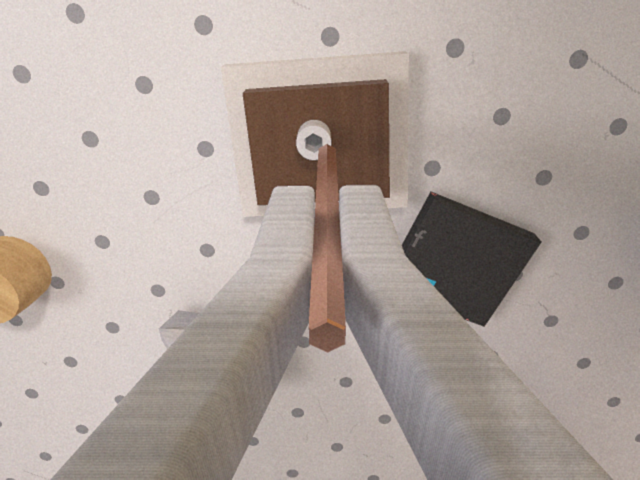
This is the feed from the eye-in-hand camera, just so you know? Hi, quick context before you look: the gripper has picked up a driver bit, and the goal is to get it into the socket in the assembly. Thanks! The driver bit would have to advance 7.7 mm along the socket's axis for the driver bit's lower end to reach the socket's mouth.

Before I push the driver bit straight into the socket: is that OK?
Not yet. Twist the driver bit 3 deg counterclockwise, as seen from its rear end. Move the driver bit 3.5 mm left. Then guide it straight in.
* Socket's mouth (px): (313, 143)
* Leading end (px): (327, 152)
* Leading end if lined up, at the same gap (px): (312, 151)
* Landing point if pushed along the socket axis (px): (327, 144)
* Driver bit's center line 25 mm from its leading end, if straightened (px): (327, 187)
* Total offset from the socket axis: 3.6 mm
